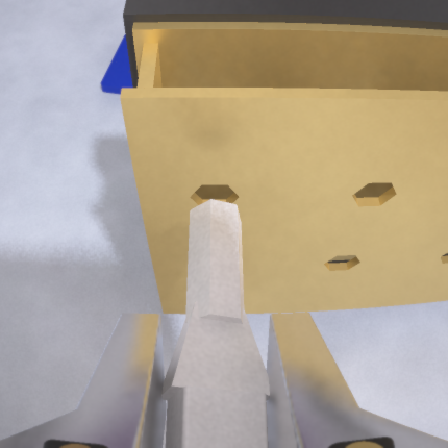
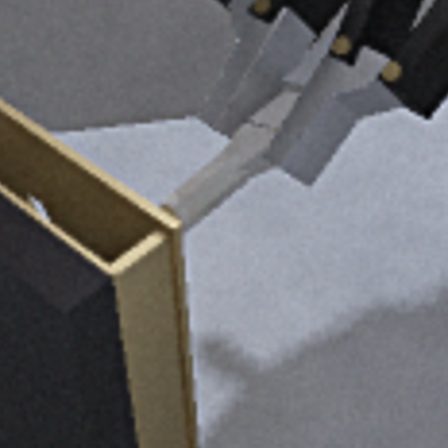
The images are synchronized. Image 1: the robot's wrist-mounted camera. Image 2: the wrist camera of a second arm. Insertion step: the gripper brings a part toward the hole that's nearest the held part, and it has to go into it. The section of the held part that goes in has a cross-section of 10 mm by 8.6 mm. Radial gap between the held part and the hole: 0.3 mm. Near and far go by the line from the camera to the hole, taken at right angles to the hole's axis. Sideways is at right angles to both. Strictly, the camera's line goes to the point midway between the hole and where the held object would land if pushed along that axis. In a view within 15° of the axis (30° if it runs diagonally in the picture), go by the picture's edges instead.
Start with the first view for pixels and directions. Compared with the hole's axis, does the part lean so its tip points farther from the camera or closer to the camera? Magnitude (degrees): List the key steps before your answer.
If it were straight, the part would be seen about 58° from end-on
It's seen about 54° from end-on
Its rear end leans 58 - 54 = 4° closer to the camera, so its tip points farther from the camera
Final answer: Farther, 4 degrees
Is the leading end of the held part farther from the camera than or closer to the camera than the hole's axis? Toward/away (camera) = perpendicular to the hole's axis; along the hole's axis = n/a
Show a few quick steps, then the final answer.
The first view: tip at x=215, y=214, hole at x=214, y=197
The second view: tip at x=171, y=218, hole at x=140, y=277
Let g be the gap along the axis, d the offset away from the first view's camera, and s the offset to the right in the first view
s ≈ 0.2 mm
In the first view it looks 3.2 mm out along the axis: 0.83 g + 0.56 d = 3.2
In the second view it looks 14.7 mm out along the axis: 0.91 g - 0.35 d - 0.24 s = 14.7
Solving: g = 11.7 mm, d = -11.7 mm
Final answer: Closer
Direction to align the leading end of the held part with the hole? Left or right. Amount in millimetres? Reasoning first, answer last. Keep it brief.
Tip at x=215, y=214, hole at x=214, y=197
Gap along the axis ≈ 11.8 mm
Pushed straight in, it lands at x=215, y=164
Its miss has a component of 1.1 px right
Scale that way ≈ 4.83 px/mm
Offset = 1.1 / 4.83 = 0.2 mm
Final answer: Left, 0.2 mm
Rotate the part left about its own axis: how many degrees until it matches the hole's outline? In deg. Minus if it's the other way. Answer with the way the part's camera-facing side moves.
19
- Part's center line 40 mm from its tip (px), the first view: x=215, y=433
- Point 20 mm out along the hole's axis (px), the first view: x=215, y=281
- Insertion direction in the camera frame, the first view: [0.00, -0.75, 0.66]
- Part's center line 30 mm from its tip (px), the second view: x=255, y=150
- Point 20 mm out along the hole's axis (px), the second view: x=197, y=234
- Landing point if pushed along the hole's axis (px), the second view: x=136, y=244
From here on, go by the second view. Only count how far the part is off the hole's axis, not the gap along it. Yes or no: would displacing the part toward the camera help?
No
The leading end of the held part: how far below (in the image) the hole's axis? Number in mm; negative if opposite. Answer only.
-6.9
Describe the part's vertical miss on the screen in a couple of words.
Too far up
